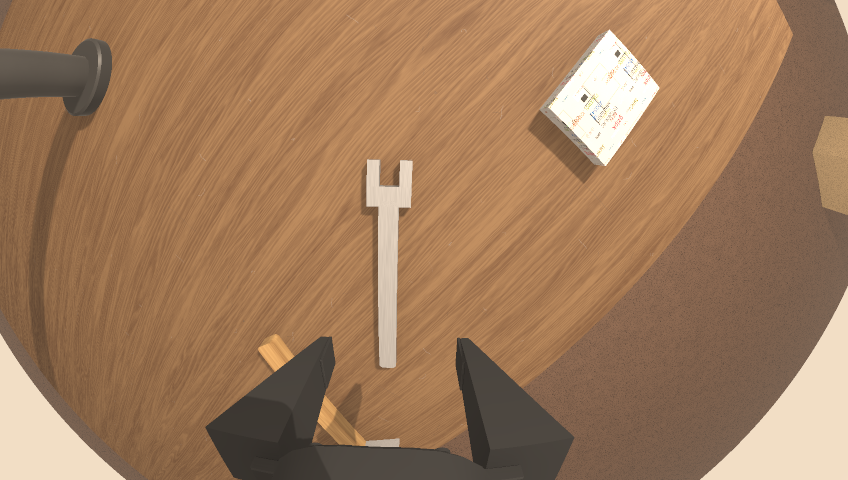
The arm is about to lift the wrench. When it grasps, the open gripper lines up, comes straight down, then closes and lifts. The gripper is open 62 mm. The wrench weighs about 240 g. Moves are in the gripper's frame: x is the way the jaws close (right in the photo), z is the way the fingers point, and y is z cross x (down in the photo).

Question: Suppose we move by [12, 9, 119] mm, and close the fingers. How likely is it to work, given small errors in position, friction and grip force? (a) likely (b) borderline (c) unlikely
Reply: b

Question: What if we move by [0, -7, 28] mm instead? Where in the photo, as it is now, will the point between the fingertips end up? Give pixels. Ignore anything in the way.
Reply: [396, 312]

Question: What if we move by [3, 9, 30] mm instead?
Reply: [402, 334]

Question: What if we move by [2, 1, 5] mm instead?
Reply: [398, 347]

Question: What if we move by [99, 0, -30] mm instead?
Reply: [601, 375]

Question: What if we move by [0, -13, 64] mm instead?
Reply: [399, 279]

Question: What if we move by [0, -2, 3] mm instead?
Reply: [394, 345]

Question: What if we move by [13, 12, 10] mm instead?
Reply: [419, 358]

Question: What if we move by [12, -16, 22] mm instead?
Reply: [418, 304]
